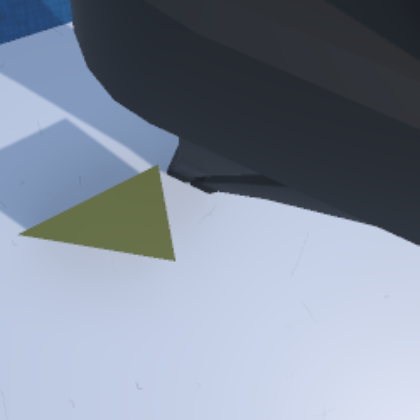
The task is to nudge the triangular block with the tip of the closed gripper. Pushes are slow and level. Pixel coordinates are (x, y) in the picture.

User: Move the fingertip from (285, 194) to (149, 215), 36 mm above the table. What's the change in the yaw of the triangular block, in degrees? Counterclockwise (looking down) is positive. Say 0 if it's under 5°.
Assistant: 0

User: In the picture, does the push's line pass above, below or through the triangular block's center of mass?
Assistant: Through it

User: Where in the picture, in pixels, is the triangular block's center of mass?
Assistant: (114, 220)

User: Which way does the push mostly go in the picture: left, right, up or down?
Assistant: left
